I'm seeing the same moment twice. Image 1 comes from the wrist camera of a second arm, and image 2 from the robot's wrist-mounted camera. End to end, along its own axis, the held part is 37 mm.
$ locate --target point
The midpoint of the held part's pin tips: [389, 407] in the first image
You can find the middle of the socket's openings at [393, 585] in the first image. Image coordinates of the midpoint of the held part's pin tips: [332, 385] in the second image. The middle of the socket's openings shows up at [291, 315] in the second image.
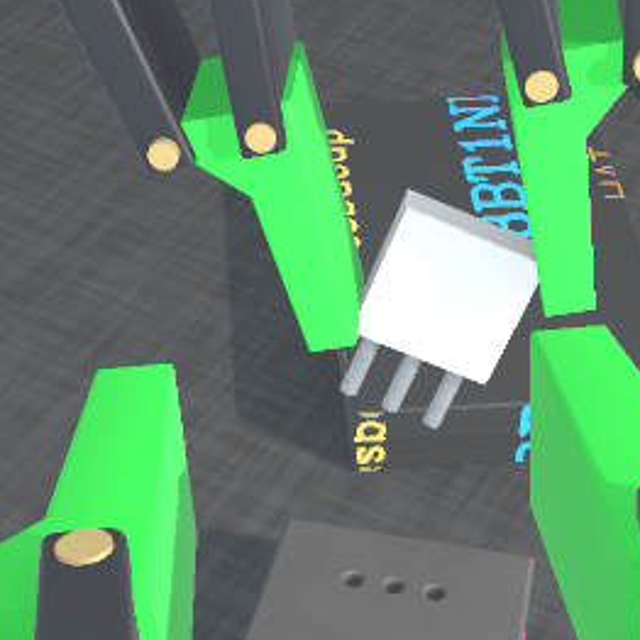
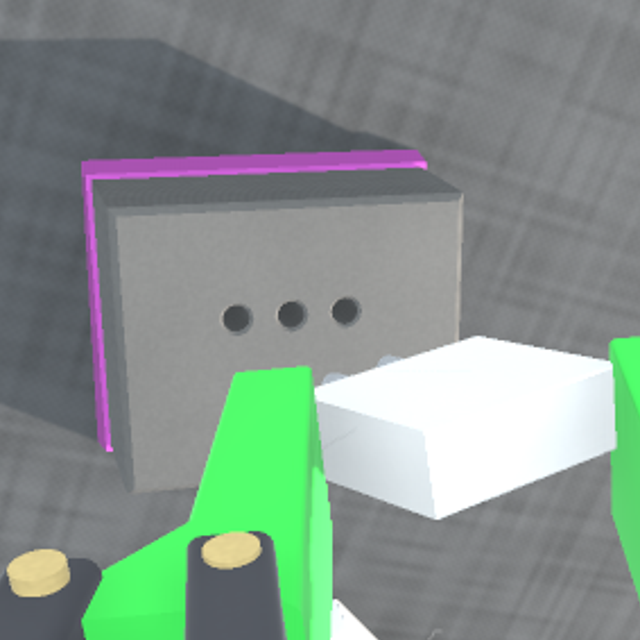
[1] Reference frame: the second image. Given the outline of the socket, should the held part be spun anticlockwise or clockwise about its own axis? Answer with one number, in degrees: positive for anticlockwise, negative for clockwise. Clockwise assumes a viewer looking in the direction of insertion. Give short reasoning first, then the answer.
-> Across its tip, its midline runs from [330, 374] to [334, 397]
Matched to the socket, that would run from [332, 373] to [333, 397]
So it's rolled about 7° anticlockwise
So: -7

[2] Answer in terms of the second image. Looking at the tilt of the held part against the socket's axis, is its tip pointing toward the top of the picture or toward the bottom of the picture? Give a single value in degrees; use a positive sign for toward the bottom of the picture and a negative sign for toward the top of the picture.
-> 7

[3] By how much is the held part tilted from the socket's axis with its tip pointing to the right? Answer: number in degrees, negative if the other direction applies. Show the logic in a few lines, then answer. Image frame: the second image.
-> Tip at [332, 385]
30 mm back along its center line: [489, 427]
If it were straight, that would be at [407, 478]
The difference has a component of 88.4 px to the right
At about 9.34 px/mm, that's 88.4 / 9.34 = 9.5 mm
Its rear end leans asin(9.5 / 30) = 18° that way, so its tip points to the left
So: -18

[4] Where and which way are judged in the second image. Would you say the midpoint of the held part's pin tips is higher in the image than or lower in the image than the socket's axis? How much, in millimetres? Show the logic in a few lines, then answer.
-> Tip at [332, 385], socket at [291, 315]
Gap along the axis ≈ 39.0 mm
Pushed straight in, it lands at [263, 299]
Its miss has a component of 18.3 px toward the top of the picture
Scale that way ≈ 6.81 px/mm
Offset = 18.3 / 6.81 = 2.7 mm
So: Higher, 2.7 mm

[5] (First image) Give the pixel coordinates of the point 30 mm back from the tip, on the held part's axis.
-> [460, 262]

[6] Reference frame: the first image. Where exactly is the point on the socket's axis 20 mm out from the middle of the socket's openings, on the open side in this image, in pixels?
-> [401, 503]

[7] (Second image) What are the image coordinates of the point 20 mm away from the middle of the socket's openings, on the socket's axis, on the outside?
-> [326, 356]

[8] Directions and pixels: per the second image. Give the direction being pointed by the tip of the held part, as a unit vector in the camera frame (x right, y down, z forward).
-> [-0.60, -0.22, 0.77]

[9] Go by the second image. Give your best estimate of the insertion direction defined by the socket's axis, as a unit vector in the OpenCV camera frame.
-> [-0.32, -0.39, 0.86]

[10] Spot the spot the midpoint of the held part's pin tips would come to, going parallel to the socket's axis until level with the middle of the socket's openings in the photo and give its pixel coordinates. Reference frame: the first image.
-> [375, 573]

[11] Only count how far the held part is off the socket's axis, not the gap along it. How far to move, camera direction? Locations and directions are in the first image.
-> 3.0 mm toward the camera.

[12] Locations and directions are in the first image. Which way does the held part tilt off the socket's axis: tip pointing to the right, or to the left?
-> Left

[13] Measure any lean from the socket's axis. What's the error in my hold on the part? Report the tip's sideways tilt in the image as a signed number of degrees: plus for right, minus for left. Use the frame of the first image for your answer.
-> -19°
